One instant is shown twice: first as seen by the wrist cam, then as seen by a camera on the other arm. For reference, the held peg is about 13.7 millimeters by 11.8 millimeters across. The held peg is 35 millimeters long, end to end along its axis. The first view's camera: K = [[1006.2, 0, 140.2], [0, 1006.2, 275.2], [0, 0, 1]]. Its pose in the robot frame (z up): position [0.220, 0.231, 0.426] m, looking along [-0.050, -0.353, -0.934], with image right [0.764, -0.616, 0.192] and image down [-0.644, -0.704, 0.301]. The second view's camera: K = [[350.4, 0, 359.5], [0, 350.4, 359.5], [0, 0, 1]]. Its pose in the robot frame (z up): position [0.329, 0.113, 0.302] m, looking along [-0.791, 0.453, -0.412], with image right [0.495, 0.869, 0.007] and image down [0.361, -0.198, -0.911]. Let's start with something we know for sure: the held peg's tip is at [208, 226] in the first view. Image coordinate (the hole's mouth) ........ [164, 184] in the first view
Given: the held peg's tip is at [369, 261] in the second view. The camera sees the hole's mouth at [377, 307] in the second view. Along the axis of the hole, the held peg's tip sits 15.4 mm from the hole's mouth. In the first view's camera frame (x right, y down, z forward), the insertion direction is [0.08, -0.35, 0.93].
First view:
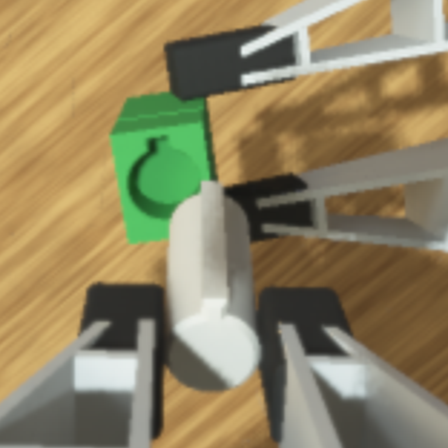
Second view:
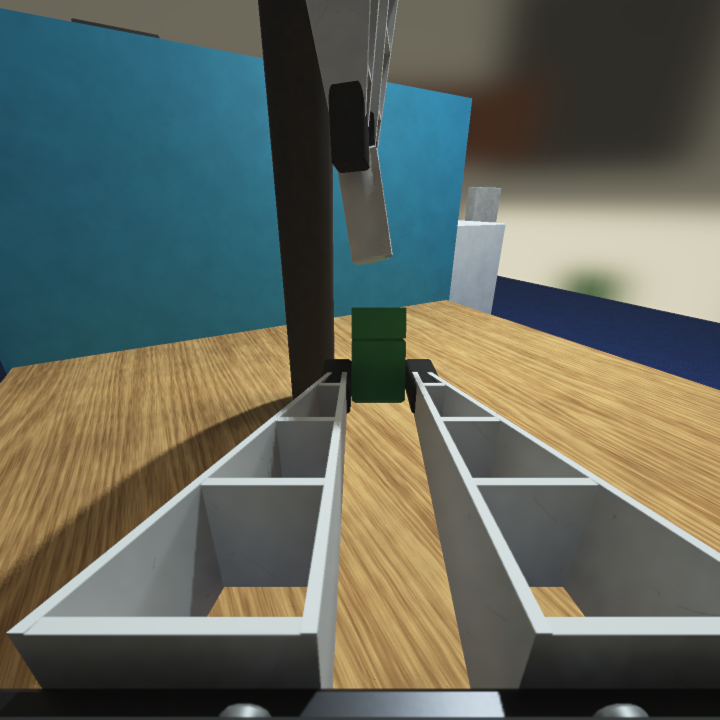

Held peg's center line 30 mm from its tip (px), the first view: [211, 334]
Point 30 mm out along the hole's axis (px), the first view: [152, 243]
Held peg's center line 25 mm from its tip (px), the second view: [357, 184]
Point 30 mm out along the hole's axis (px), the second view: [378, 221]
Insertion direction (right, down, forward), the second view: [0.00, 0.99, 0.15]
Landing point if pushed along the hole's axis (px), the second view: [369, 307]
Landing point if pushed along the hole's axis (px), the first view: [210, 197]
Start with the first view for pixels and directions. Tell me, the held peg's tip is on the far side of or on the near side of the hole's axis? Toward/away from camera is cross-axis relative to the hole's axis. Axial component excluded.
Far side
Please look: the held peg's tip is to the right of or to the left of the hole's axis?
Right
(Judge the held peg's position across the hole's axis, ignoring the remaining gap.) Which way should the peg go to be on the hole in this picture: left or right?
left
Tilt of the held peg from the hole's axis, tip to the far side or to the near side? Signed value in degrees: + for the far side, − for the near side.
-9
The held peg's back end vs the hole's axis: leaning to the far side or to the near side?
Far side
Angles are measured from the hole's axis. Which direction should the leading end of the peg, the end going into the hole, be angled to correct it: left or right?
right
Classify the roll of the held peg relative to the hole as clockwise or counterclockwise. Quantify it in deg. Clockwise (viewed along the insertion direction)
Clockwise, 11°
